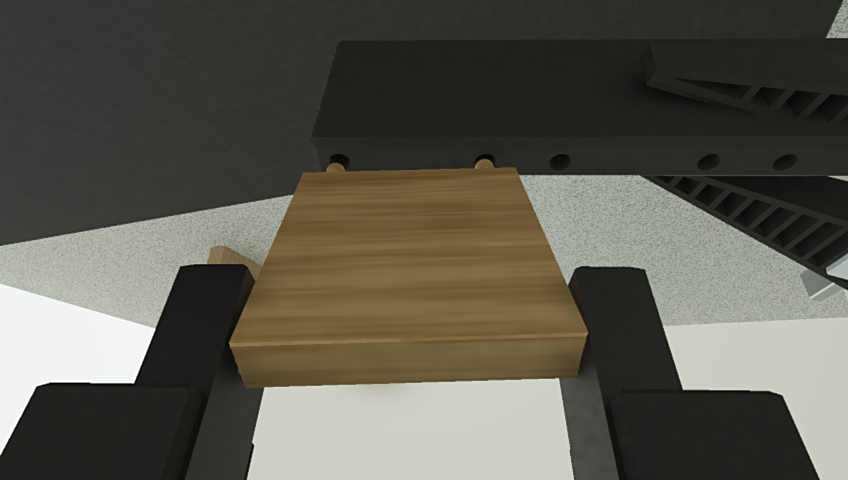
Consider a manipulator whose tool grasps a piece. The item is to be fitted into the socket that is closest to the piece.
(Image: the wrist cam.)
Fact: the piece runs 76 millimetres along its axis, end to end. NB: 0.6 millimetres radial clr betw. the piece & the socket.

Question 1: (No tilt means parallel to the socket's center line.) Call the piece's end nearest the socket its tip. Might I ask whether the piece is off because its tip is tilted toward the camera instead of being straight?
No
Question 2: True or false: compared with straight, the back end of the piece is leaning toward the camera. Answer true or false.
true
